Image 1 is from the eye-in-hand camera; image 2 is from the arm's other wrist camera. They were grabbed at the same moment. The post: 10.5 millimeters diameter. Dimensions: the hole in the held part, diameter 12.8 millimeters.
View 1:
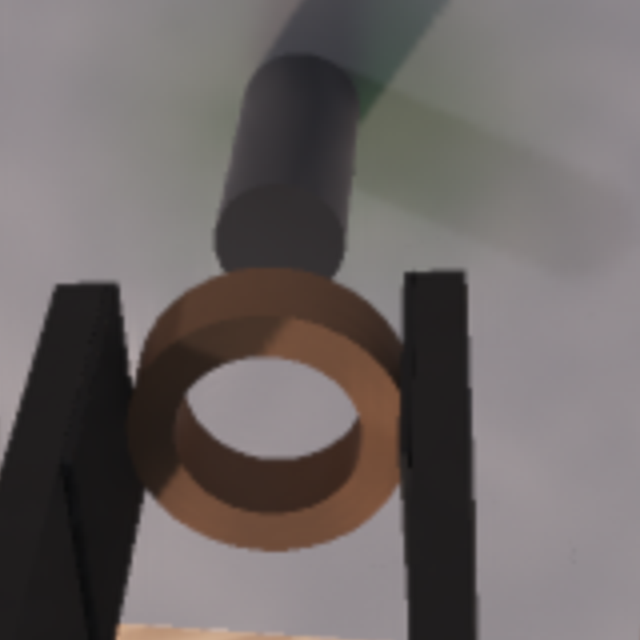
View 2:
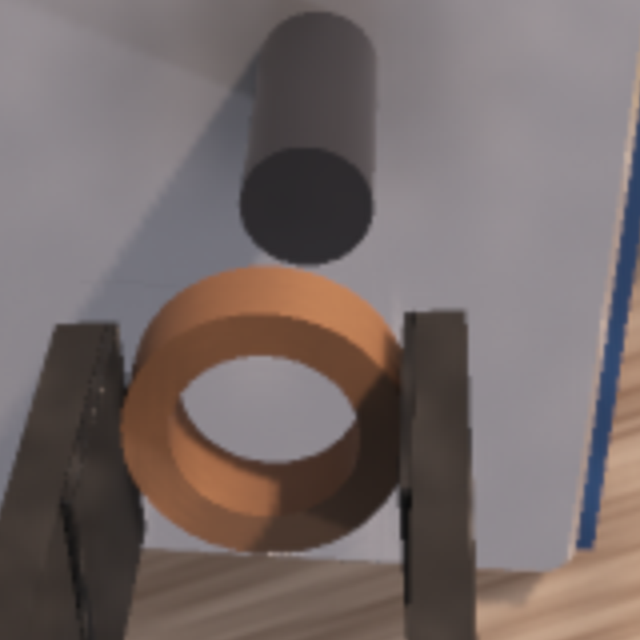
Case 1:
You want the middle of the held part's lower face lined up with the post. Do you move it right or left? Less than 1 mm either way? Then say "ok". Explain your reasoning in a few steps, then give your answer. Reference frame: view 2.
Leading end at [271, 385], post at [306, 207]
Gap along the axis ≈ 23.5 mm
Pushed straight on, it lands at [287, 222]
Its miss has a component of 17.2 px left
Scale that way ≈ 12.83 px/mm
Offset = 17.2 / 12.83 = 1.3 mm
Final answer: Right
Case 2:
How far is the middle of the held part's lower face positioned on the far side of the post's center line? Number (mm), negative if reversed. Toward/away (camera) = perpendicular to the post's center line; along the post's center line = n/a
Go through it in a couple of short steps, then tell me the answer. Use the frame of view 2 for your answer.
View 2: leading end at [271, 385], post at [306, 207]
View 1: leading end at [274, 383], post at [279, 243]
Let g be the gap along the axis, d the offset away from view 2's camera, and s the offset to the right in view 2
s ≈ -1.3 mm
In view 2 it looks 12.5 mm out along the axis: 0.47 g + 0.88 d + 0.01 s = 12.5
In view 1 it looks 9.8 mm out along the axis: 0.47 g - 0.88 d + 0.05 s = 9.8
Solving: g = 23.8 mm, d = 1.5 mm
Final answer: 1.5
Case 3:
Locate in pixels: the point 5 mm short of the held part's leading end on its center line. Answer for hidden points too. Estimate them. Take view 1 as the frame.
[270, 423]
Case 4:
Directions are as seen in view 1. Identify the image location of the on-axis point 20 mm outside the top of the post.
[258, 373]
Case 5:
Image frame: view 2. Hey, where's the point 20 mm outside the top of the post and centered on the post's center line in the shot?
[294, 342]
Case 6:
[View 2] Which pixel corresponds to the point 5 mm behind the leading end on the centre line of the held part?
[266, 424]
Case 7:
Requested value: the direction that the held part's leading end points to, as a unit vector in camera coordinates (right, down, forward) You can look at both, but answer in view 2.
[0.00, -0.52, 0.85]
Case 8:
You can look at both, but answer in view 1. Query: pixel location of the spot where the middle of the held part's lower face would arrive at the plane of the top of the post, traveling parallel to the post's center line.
[297, 228]
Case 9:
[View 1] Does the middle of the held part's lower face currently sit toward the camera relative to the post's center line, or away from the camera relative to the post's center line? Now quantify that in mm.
Toward, 1.6 mm
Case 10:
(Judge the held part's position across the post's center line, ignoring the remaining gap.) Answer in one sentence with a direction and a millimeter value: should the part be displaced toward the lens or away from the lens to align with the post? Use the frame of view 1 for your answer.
It should be displaced 1.6 mm away from the lens.
